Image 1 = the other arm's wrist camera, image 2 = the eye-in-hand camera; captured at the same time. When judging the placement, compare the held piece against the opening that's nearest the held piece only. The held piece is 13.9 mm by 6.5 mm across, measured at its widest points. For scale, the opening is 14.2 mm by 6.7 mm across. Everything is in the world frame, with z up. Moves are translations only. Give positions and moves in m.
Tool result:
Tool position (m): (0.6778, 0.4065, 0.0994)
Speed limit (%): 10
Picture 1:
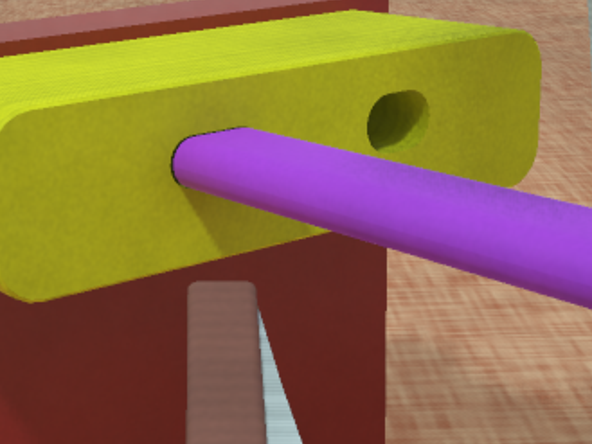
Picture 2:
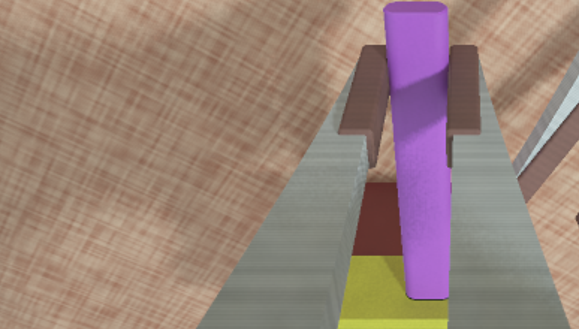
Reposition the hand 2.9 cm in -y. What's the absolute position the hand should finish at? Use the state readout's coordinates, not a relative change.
(0.6778, 0.3775, 0.0994)
